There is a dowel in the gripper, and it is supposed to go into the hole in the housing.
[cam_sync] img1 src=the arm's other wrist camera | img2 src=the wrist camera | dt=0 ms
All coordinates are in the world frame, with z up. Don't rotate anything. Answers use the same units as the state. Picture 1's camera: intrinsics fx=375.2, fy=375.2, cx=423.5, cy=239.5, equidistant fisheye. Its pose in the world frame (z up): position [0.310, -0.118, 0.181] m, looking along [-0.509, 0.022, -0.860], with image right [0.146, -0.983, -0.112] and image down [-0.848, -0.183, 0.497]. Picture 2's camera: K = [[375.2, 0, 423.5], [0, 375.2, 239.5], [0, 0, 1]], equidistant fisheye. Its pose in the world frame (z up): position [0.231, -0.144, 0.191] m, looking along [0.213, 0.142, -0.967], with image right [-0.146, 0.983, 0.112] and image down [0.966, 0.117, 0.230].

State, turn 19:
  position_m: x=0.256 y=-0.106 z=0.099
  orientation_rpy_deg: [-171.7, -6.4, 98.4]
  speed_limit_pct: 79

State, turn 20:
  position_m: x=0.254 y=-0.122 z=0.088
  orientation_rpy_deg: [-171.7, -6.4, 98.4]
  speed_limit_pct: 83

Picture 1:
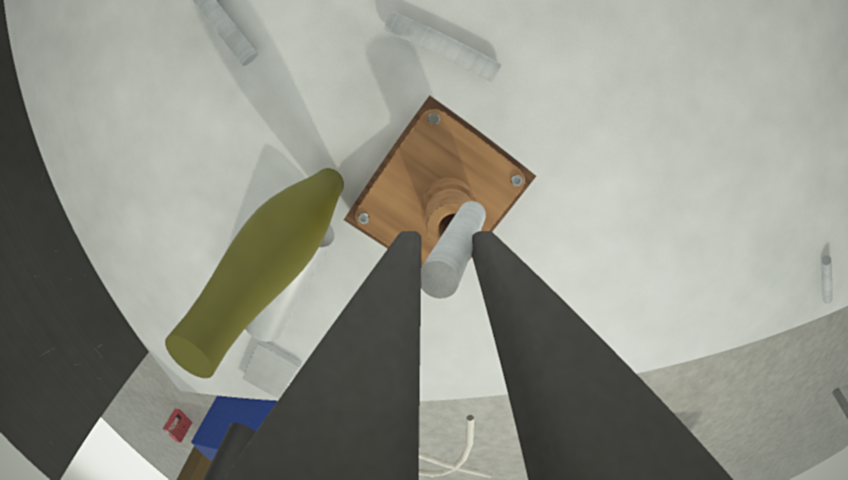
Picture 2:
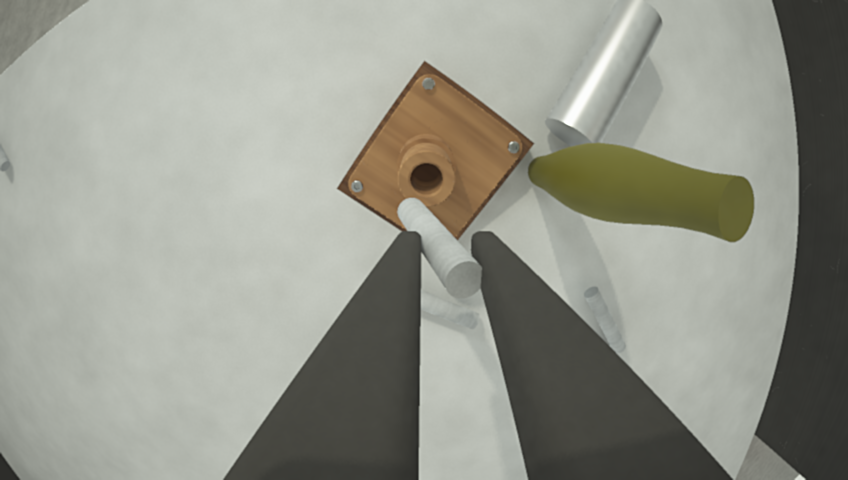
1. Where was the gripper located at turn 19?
x=0.256 y=-0.106 z=0.099
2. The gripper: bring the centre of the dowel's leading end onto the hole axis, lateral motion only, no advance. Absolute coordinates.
x=0.244 y=-0.118 z=0.090
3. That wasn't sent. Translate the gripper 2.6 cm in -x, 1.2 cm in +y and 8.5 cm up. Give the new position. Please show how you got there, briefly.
Now at x=0.254 y=-0.122 z=0.088
Move by x=-0.026 y=0.012 z=0.085
x: 0.254 - 0.026 = 0.228
y: -0.122 + 0.012 = -0.110
z: 0.088 + 0.085 = 0.173
So: x=0.228 y=-0.110 z=0.173
